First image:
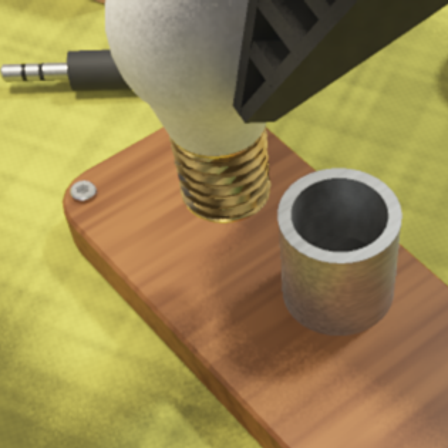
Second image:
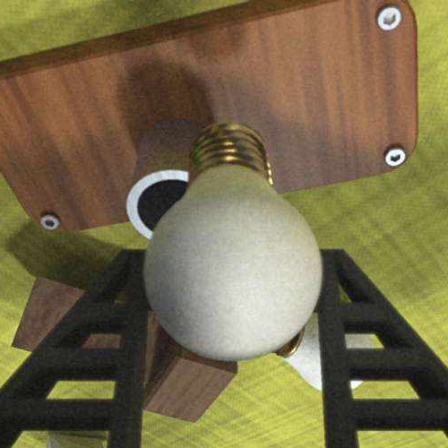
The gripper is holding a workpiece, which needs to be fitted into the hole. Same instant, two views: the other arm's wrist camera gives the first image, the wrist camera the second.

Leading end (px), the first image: (226, 192)
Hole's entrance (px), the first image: (339, 214)
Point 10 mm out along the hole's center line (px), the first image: (340, 167)
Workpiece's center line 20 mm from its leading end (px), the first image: (211, 85)
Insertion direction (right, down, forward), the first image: [-0.03, 0.50, 0.86]
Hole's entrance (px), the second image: (175, 210)
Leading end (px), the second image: (228, 154)
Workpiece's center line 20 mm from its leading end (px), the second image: (231, 227)
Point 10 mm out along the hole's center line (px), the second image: (171, 244)
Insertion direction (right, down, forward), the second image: [0.00, -0.67, 0.75]
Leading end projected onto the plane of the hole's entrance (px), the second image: (228, 148)
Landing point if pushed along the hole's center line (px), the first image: (227, 199)
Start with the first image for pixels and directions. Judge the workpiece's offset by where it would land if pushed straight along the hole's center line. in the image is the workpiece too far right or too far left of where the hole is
too far left
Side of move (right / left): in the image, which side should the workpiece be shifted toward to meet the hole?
Right
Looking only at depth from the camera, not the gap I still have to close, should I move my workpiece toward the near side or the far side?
Toward the near side.
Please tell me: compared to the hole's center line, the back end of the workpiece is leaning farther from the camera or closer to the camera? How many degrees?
2° farther
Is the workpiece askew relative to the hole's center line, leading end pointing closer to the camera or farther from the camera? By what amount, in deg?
2° closer
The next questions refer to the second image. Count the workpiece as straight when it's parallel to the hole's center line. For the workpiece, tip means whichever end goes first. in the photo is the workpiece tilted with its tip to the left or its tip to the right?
left
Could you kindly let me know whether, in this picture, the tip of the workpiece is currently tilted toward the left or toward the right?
The tip is tilted toward the left.
